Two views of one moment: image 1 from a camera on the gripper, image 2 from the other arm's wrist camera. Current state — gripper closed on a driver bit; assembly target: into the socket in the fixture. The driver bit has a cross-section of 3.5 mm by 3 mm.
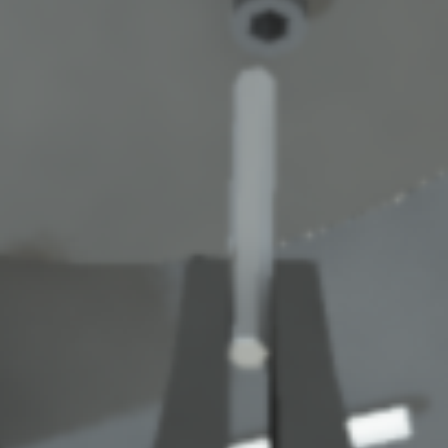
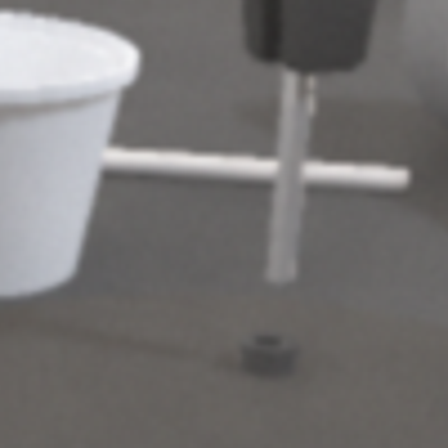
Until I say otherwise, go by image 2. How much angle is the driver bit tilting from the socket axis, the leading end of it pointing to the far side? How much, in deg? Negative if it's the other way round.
1.1
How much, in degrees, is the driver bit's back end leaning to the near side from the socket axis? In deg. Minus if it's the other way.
1.1
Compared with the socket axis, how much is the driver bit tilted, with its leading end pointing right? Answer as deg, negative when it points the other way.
-0.8
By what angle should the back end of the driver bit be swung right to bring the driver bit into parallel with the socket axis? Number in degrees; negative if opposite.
-0.8
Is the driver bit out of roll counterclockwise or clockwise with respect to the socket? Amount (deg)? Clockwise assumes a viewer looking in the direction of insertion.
Unclear from this view: probably between 25.0 degrees clockwise and 5.0 degrees counterclockwise. I'd look again from closer, or from another side.
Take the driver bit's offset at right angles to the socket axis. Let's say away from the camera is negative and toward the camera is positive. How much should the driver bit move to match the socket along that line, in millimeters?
-1.0 mm
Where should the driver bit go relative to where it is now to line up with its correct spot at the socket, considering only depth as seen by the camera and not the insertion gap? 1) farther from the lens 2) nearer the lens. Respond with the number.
1
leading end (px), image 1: [255, 80]
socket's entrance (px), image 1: [268, 26]
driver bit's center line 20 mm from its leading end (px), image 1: [250, 243]
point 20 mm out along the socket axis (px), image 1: [272, 178]
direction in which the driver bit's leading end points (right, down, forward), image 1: [0.03, -0.55, 0.84]
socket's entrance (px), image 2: [268, 340]
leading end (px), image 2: [280, 280]
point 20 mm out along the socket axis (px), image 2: [281, 172]
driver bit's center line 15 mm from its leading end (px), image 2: [292, 152]
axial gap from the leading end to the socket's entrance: 7.7 mm
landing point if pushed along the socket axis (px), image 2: [275, 344]
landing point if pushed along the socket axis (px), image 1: [254, 25]
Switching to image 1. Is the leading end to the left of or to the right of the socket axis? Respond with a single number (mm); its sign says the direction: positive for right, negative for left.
-1.3
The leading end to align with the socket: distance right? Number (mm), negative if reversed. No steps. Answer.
1.3
